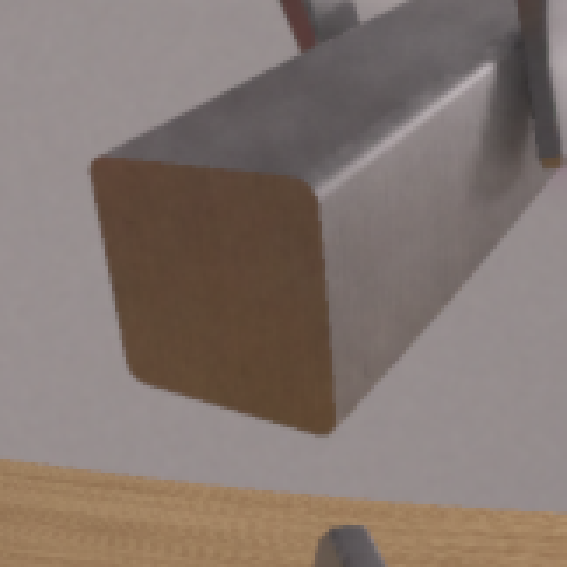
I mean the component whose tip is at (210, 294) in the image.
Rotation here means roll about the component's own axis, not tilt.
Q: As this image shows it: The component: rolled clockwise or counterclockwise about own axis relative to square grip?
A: Clockwise
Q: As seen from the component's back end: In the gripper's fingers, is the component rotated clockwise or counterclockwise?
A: Counterclockwise
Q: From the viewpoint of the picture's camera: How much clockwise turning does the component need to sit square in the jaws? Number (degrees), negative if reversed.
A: -12
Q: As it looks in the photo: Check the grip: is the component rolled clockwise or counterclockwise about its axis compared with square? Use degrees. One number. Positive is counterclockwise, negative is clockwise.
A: -12
